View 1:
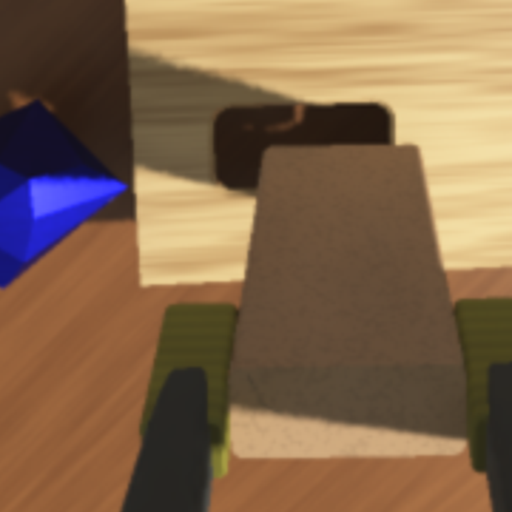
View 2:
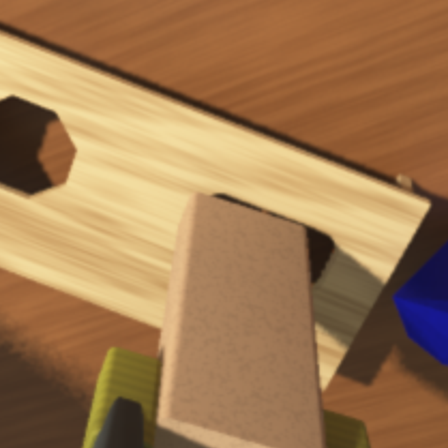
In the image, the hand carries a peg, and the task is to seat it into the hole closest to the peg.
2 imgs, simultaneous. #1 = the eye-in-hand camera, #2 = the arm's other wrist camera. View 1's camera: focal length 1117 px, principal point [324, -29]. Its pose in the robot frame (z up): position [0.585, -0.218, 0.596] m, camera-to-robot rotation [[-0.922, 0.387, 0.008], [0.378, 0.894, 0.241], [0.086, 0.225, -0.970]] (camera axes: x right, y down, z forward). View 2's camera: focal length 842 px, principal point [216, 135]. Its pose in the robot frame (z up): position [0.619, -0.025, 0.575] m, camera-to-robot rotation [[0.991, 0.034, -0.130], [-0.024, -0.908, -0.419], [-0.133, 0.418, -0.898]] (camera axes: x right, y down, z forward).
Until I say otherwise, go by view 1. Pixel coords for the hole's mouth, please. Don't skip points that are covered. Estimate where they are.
[302, 148]
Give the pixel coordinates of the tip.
[342, 177]
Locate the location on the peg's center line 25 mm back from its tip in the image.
[344, 239]
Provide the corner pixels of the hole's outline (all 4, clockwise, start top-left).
[212, 109], [390, 102], [390, 186], [215, 194]
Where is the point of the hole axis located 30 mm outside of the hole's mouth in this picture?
[315, 217]
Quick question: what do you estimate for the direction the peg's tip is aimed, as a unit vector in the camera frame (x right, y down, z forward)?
[0.01, -0.23, 0.97]
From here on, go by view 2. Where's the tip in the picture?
[241, 230]
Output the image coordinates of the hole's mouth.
[264, 243]
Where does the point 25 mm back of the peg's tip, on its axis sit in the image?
[239, 293]
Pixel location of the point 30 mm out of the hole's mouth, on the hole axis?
[253, 317]
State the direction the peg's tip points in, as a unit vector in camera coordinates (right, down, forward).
[0.04, -0.45, 0.89]
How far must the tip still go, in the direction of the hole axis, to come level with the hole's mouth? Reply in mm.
4.8 mm
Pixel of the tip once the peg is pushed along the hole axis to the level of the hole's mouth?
[243, 220]
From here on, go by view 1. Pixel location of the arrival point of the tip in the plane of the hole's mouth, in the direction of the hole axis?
[340, 167]
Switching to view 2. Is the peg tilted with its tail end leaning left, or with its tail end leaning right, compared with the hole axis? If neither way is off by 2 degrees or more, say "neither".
right
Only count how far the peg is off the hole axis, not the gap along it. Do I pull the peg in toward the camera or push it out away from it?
Push it out away from the camera, 5.7 mm.
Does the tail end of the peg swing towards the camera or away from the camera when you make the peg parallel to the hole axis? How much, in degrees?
1 degree towards
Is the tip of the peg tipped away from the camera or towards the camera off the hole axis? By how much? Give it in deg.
1 degree towards
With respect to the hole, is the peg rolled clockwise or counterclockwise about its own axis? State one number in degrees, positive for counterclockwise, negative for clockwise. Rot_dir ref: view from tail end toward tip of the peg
1
